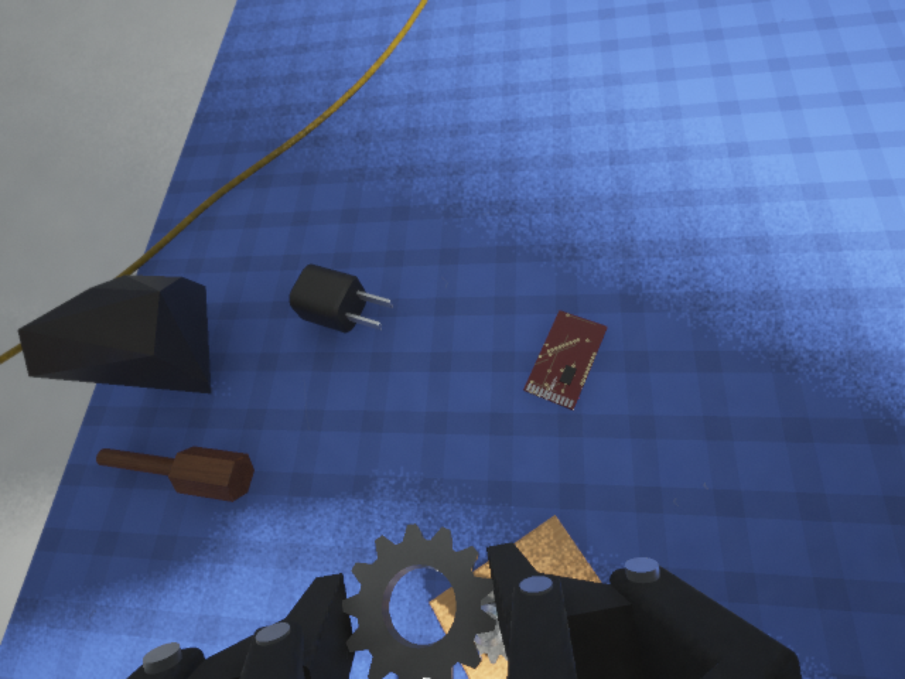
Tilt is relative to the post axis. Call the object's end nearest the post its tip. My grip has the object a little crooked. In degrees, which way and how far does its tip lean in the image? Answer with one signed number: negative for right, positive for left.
7°

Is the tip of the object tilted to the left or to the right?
The tip is tilted to the left.

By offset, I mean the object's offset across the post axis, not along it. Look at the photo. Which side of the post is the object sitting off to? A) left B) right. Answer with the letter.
A

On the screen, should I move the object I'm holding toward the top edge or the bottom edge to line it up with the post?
bottom
